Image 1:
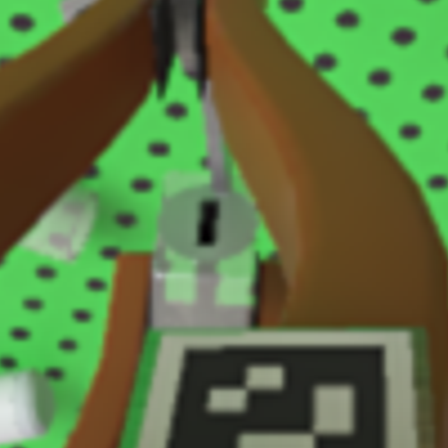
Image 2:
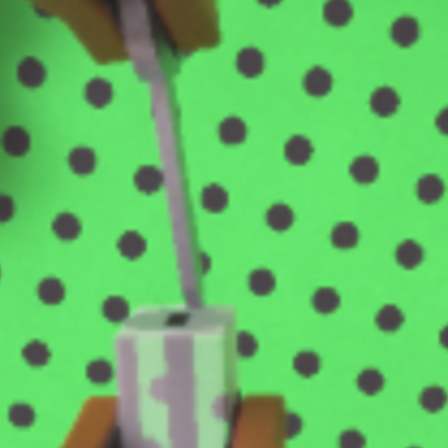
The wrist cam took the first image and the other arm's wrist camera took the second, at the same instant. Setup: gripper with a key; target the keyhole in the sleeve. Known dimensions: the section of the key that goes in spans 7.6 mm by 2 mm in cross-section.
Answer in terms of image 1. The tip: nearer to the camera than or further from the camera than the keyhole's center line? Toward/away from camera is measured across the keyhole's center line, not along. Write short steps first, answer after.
Image 1: tip at x=224, y=187, keyhole at x=208, y=222
Image 2: tip at x=196, y=307, keyhole at x=177, y=319
Let g be the gap along the axis, d the offset away from image 1's camera, and s the offset to the right in image 1
s ≈ 2.0 mm
In image 1 it looks 4.7 mm out along the axis: 0.67 g + 0.74 d - 0.01 s = 4.7
In image 2 it looks 1.4 mm out along the axis: 0.98 g + 0.2 d - 0.02 s = 1.4
Solving: g = 0.2 mm, d = 6.2 mm
Final answer: Further

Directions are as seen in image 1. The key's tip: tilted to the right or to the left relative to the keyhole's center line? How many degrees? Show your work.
Tip at x=224, y=187
10 mm back along its center line: x=218, y=135
If it were straight, that would be at x=226, y=134
The difference has a component of 8.1 px to the left
At about 7.61 px/mm, that's 8.1 / 7.61 = 1.1 mm
Its rear end leans asin(1.1 / 10) = 6° that way, so its tip points to the right
Final answer: Right, 6 degrees

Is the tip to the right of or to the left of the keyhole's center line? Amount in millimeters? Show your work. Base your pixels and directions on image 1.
Tip at x=224, y=187, keyhole at x=208, y=222
Gap along the axis ≈ 0.3 mm
Pushed straight in, it lands at x=224, y=189
Its miss has a component of 15.1 px to the right
Scale that way ≈ 7.47 px/mm
Offset = 15.1 / 7.47 = 2.0 mm
Final answer: Right, 2.0 mm
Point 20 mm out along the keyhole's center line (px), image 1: x=211, y=112
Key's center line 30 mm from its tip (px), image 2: x=158, y=62
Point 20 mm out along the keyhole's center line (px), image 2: x=169, y=152
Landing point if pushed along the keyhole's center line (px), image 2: x=197, y=309
